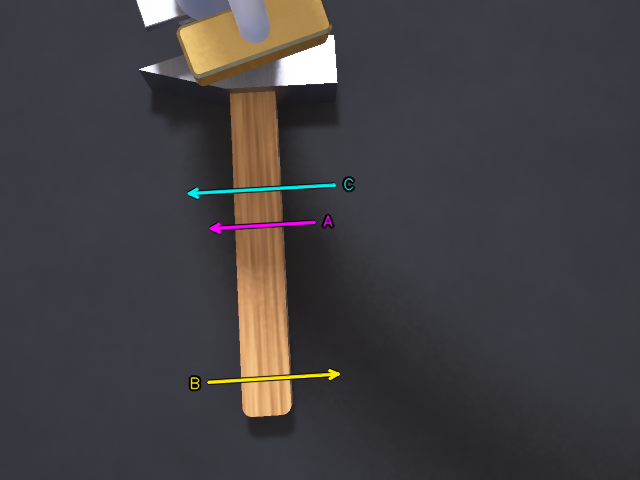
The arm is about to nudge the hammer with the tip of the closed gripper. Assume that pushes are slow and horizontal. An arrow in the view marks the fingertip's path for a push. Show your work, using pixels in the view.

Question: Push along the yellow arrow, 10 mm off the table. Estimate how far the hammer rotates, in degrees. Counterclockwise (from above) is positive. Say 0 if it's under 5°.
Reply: Center of mass: [259, 90]
Path: [208, 382] to [337, 374]
Looking along the push, its line passes 184 mm right of the center of mass.
Pushing on the right turns it counterclockwise.
Answer: 20
